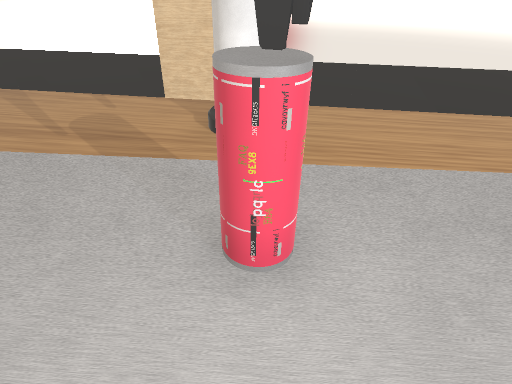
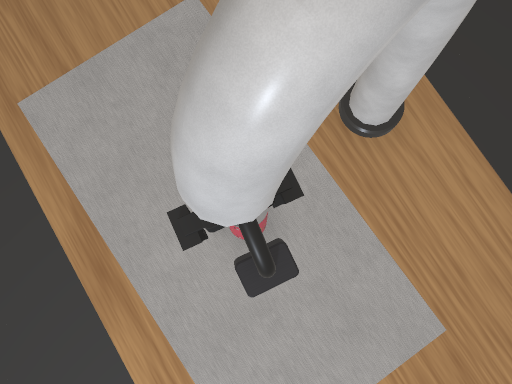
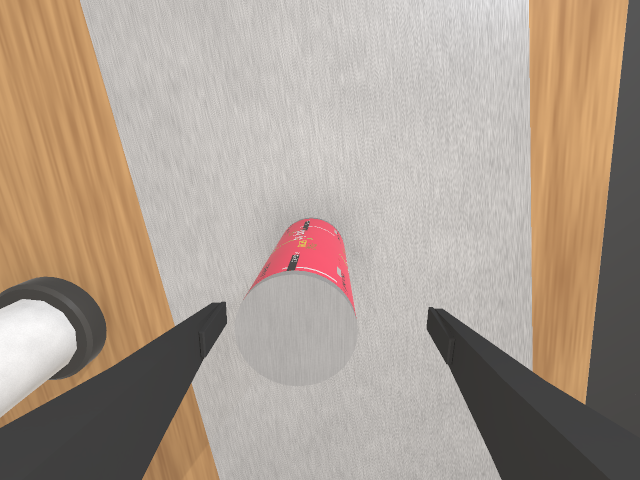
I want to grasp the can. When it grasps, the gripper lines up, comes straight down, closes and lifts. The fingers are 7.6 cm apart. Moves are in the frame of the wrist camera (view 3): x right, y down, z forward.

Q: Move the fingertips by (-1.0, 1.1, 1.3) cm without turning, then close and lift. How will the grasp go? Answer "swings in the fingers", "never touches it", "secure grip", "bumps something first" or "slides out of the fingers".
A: never touches it
